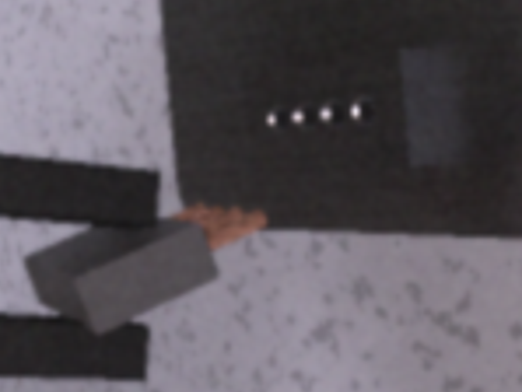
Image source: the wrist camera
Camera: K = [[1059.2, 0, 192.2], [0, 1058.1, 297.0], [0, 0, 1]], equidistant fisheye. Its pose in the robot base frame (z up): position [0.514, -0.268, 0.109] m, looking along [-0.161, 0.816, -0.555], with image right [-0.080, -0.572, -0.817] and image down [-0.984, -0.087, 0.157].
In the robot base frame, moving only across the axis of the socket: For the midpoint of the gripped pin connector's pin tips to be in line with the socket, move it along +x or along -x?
+x

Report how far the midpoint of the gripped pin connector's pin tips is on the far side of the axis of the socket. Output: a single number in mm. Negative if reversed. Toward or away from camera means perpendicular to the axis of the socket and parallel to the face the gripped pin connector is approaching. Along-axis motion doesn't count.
1

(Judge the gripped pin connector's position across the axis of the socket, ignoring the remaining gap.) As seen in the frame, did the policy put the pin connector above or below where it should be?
Below

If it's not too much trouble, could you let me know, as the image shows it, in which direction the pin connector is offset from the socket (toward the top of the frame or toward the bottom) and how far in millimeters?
Toward the bottom of the frame, 10 mm

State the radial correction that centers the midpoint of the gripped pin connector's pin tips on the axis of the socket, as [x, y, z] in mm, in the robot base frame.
[10.3, -0.2, 0.0]

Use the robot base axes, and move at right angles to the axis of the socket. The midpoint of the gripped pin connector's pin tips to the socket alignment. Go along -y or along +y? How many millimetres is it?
0 mm

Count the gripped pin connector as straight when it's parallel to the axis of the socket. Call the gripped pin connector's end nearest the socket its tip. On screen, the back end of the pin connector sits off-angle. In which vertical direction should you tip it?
Up

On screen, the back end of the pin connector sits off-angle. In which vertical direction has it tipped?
Down

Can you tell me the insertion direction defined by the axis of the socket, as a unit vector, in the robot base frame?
[0.00, 0.00, -1.00]

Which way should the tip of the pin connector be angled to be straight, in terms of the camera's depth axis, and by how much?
Away from the camera, 13°

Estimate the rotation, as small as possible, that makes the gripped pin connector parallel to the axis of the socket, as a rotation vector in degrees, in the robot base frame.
[12, 16, 0]

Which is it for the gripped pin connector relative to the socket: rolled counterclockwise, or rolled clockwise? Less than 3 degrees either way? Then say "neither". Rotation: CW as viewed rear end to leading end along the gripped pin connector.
neither

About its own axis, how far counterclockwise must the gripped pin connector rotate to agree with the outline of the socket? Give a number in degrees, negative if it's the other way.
0

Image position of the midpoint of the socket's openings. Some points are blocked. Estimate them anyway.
(319, 115)

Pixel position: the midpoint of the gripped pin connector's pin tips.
(230, 214)

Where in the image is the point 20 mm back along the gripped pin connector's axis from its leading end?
(70, 286)

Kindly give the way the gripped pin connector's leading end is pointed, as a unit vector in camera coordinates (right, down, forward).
[0.86, -0.41, 0.31]

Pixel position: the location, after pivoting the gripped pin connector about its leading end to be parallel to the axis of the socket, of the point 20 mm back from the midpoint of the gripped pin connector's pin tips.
(73, 237)
